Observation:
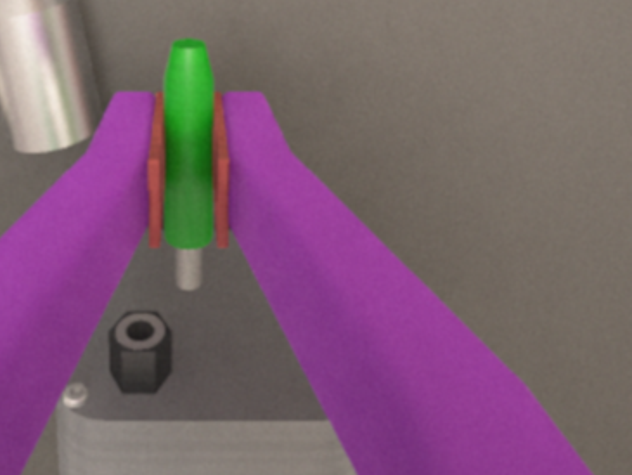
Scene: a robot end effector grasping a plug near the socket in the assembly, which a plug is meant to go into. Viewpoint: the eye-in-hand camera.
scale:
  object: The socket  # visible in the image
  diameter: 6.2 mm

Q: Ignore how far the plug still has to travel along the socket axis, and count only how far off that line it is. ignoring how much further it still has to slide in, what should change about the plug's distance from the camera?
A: make it farther
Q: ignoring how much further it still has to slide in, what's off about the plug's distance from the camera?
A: it's too close
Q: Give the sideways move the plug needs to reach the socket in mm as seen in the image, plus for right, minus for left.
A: -10.0 mm
